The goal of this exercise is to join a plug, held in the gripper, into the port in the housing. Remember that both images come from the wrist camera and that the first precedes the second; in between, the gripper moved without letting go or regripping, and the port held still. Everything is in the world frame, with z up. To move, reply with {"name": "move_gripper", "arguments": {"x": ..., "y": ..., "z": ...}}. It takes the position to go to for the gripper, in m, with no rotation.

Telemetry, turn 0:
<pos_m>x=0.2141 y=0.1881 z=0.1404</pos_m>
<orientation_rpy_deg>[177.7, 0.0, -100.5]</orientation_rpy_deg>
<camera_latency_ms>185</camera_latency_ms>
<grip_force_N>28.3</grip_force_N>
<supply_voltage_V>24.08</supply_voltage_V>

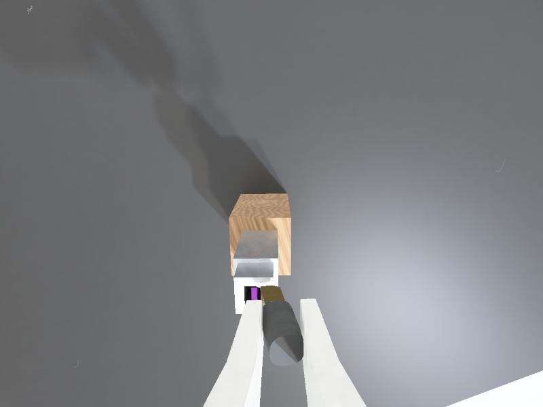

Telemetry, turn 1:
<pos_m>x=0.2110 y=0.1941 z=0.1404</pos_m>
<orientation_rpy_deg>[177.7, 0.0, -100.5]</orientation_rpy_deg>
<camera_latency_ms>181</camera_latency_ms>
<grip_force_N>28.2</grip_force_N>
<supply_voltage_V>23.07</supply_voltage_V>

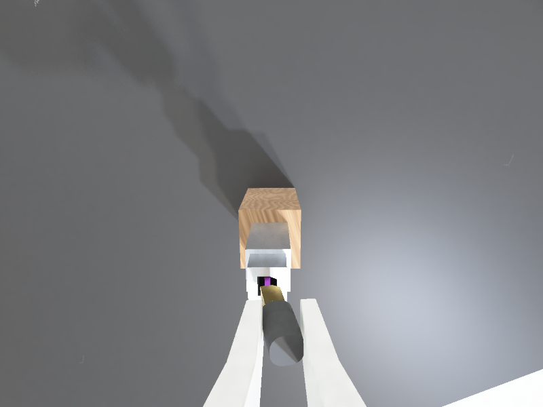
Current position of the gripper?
x=0.2110 y=0.1941 z=0.1404
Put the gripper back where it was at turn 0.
{"name": "move_gripper", "arguments": {"x": 0.2141, "y": 0.1881, "z": 0.1404}}
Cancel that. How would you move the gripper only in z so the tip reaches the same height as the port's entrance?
{"name": "move_gripper", "arguments": {"x": 0.2110, "y": 0.1941, "z": 0.1336}}
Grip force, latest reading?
28.2 N
